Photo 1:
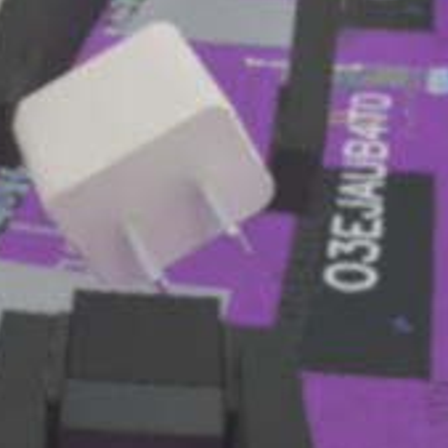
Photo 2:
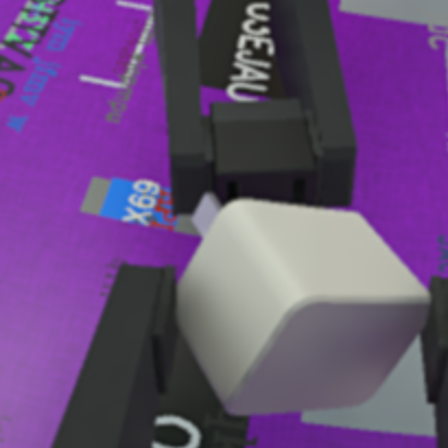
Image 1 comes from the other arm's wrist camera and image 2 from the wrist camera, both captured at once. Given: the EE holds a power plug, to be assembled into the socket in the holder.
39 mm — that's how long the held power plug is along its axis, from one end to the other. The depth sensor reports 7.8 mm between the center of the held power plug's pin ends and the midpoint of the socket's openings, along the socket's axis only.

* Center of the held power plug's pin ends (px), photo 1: (202, 267)
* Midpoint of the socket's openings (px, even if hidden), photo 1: (145, 321)
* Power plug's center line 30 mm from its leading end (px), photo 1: (135, 146)
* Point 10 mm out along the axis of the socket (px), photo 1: (147, 271)
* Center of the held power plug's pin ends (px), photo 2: (229, 209)
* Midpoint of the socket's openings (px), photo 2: (266, 193)
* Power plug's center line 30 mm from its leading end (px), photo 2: (307, 319)
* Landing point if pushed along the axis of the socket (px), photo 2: (226, 182)
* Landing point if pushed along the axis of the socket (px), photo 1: (203, 306)
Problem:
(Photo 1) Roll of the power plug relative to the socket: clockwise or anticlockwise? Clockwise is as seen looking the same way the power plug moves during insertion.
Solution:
Clockwise
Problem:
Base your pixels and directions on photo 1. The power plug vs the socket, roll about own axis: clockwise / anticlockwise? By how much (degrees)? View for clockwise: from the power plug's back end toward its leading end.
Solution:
Clockwise, 29 degrees
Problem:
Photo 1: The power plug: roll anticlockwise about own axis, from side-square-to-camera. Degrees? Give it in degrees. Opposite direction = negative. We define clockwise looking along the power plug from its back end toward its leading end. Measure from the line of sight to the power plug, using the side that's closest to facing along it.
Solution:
-3
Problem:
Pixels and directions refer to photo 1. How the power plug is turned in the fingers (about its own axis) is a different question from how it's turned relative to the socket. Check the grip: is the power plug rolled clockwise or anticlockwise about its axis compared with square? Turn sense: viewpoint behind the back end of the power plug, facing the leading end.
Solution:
Clockwise
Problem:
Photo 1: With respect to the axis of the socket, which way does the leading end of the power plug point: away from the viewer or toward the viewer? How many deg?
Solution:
Away, 1 degree
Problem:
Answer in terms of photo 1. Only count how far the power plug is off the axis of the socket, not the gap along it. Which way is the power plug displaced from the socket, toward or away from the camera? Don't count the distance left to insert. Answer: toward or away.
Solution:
toward
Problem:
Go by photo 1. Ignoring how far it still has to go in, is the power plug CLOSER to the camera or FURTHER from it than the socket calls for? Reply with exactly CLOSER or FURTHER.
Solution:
CLOSER
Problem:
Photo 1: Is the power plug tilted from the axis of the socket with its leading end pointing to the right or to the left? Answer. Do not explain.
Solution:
Right
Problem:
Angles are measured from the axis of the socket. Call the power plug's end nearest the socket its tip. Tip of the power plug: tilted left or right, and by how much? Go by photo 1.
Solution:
Right by 21°
